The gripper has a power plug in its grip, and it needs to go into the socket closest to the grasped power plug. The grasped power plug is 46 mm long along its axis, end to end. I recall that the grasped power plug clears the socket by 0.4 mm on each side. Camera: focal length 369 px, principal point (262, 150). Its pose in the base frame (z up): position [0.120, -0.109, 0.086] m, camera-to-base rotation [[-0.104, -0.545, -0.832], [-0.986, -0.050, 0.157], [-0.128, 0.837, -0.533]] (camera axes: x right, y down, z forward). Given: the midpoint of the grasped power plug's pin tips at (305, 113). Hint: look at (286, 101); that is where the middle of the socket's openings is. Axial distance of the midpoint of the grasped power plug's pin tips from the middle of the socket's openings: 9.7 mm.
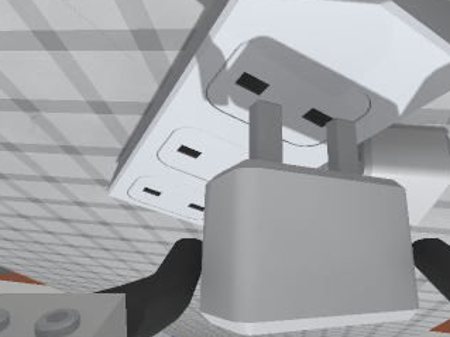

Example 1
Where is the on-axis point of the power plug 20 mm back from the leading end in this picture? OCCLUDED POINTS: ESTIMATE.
(308, 195)
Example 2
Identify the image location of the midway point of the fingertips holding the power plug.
(308, 251)
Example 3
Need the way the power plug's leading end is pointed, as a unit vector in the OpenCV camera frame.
[0.00, -0.96, 0.29]
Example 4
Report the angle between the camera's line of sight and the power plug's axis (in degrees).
67.2
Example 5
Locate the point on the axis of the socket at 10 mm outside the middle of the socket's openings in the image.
(282, 131)
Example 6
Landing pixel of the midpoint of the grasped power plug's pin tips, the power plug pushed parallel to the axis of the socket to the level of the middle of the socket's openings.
(307, 83)
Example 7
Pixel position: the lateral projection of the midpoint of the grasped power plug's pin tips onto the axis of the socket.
(282, 130)
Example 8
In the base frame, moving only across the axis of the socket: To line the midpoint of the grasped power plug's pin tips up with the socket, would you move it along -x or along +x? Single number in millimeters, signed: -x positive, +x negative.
+7.3
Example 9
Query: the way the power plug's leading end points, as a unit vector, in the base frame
[0.28, 0.09, -0.96]
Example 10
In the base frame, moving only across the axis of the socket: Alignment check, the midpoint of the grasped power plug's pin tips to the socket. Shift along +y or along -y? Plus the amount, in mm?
5.9 mm +y
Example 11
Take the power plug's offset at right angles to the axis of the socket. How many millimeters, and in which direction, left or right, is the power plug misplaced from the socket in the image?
5.1 mm, right
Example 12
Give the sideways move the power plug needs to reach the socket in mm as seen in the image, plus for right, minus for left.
-5.1 mm
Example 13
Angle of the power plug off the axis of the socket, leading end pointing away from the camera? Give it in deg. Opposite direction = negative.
-15.5
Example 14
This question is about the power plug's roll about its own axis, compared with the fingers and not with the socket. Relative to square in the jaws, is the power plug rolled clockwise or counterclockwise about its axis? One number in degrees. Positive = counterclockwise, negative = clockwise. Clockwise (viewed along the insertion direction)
-28.7
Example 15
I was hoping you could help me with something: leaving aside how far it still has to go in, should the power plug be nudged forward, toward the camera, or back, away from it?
back
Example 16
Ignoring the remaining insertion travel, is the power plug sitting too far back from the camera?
No.
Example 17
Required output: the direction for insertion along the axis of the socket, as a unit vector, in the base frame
[0.00, 0.00, -1.00]
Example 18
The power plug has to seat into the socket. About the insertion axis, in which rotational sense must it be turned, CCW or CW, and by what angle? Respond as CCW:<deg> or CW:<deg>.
CW:1.9
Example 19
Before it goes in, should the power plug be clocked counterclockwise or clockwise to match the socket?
clockwise
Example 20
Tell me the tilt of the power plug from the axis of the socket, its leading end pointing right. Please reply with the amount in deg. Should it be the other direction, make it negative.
-6.9
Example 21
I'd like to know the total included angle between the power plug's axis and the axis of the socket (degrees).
17.0
